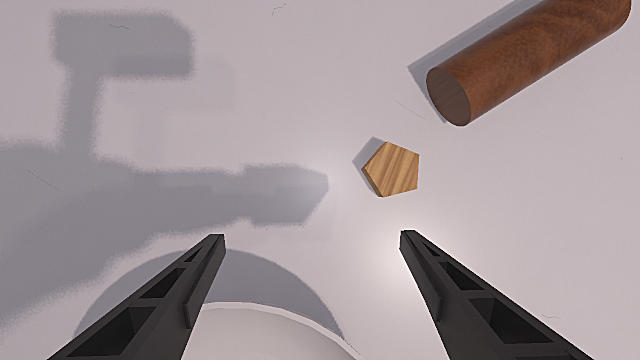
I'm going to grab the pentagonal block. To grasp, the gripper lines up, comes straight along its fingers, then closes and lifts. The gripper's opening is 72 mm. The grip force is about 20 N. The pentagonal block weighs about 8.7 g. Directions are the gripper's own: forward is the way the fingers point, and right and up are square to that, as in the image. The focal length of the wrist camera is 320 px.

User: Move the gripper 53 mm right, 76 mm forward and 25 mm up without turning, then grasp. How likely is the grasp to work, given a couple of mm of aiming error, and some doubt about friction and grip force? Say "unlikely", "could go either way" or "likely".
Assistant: unlikely

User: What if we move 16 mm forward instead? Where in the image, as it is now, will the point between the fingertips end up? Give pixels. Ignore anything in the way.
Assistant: (312, 223)

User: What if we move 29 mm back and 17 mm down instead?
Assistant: (315, 327)
